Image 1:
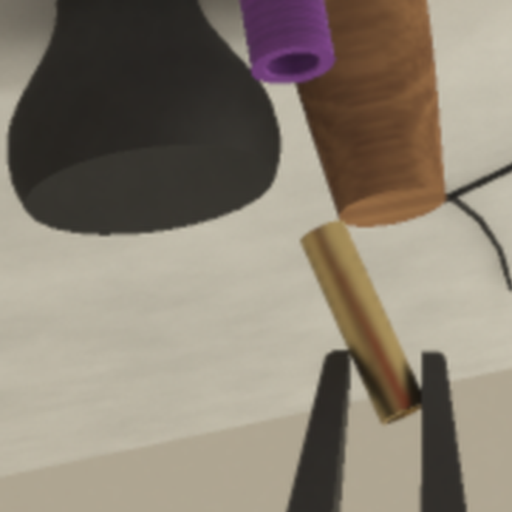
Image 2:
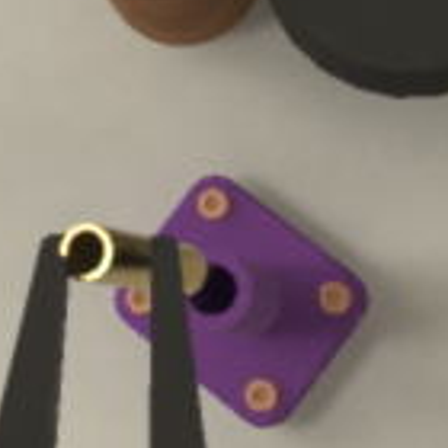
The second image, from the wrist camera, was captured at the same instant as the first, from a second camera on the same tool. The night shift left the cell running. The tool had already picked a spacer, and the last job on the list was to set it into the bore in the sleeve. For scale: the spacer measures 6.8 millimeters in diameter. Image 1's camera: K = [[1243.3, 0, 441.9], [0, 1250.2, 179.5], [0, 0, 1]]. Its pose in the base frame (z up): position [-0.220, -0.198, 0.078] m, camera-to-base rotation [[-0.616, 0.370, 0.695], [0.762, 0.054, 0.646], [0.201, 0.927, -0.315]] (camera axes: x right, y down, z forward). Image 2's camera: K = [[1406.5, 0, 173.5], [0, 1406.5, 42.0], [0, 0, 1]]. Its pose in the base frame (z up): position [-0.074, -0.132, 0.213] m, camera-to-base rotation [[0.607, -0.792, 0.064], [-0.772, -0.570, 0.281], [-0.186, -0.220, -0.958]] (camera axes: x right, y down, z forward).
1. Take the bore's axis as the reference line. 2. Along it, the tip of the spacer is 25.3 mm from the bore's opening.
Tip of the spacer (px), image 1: [322, 232]
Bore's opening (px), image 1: [293, 65]
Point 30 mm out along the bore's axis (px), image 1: [328, 261]
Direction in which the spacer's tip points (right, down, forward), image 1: [-0.42, -0.86, 0.28]
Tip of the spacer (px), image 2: [182, 269]
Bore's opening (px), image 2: [212, 289]
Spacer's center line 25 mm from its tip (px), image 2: [96, 254]
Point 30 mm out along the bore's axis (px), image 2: [175, 277]
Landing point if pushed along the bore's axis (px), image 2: [212, 280]
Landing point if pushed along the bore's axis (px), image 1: [293, 69]
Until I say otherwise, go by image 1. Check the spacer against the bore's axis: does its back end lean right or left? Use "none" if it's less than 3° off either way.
Right
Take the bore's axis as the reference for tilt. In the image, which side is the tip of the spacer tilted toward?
Left
